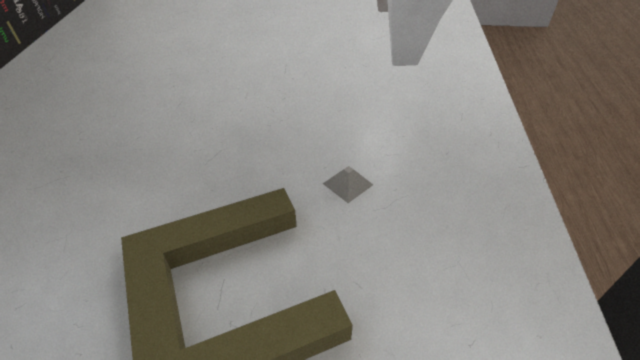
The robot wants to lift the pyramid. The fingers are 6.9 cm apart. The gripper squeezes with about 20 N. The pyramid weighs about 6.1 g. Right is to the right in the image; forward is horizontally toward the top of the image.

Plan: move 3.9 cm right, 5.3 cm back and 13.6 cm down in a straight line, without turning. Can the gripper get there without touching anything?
No
